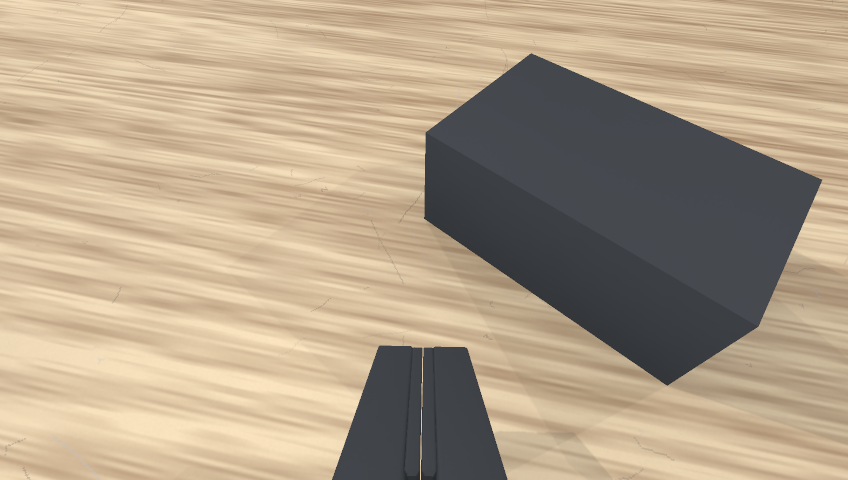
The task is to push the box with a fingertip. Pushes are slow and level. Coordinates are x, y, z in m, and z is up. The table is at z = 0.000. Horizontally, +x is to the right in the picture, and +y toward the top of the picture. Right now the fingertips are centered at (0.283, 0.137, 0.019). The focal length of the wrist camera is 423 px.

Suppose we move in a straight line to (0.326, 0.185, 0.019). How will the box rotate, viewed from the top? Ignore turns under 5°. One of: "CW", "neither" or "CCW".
neither
